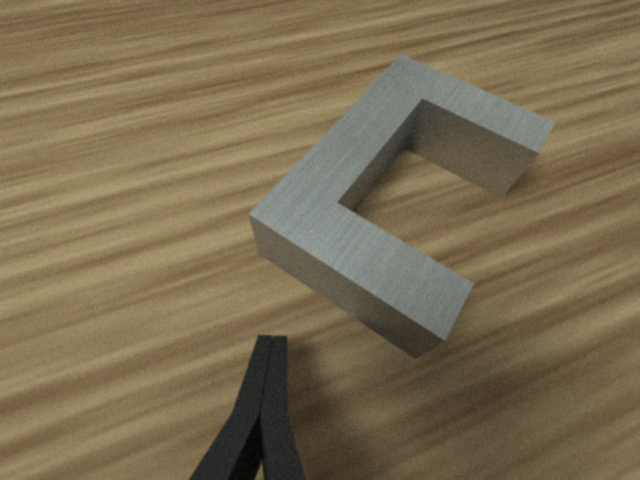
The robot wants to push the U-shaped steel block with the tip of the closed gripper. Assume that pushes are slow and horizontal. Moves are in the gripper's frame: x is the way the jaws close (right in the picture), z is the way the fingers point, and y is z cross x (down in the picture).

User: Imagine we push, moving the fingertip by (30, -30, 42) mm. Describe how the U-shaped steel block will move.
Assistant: It slides along with almost no turn.

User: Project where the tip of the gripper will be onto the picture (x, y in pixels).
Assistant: (365, 220)

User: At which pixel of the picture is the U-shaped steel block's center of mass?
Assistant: (390, 178)
